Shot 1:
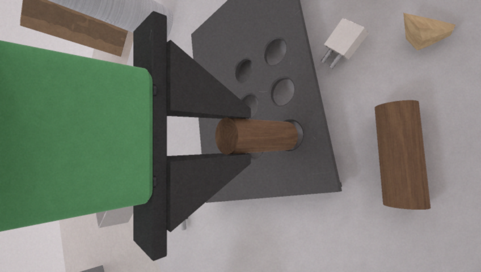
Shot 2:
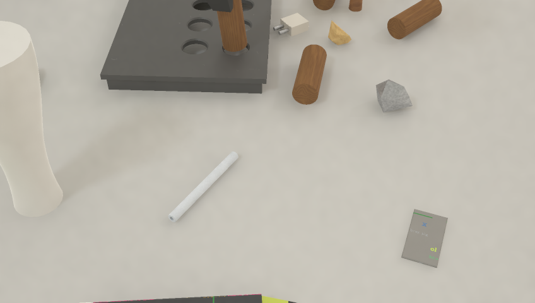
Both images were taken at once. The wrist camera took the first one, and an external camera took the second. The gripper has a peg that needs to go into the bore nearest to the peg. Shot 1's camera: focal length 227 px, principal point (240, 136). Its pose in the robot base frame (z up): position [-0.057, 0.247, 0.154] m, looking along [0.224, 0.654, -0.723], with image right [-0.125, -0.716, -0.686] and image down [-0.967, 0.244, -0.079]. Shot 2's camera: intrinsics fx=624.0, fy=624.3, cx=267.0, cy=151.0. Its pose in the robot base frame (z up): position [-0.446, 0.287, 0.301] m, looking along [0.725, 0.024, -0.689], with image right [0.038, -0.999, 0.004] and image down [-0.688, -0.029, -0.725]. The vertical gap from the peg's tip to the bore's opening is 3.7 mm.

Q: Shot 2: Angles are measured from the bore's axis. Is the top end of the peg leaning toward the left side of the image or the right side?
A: Left side
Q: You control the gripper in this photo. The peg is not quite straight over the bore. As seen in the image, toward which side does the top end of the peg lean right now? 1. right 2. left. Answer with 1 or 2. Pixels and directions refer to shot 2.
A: 2
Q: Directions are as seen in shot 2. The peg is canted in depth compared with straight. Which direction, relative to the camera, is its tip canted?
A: Away from the camera
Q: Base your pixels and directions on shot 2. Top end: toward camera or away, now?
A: toward
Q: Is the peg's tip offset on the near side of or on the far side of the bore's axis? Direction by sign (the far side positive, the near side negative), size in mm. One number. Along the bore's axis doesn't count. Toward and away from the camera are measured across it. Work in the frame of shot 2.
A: -1
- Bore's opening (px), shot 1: (289, 135)
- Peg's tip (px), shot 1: (285, 136)
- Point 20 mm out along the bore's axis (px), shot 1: (272, 132)
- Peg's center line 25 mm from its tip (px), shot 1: (261, 136)
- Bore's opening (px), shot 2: (235, 47)
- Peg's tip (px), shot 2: (235, 44)
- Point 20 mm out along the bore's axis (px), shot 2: (235, 25)
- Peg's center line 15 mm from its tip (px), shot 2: (232, 28)
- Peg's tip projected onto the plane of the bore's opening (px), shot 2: (235, 47)
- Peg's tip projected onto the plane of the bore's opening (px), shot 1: (288, 136)
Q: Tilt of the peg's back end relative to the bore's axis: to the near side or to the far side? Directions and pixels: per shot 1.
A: Far side
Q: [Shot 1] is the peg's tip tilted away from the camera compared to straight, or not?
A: no
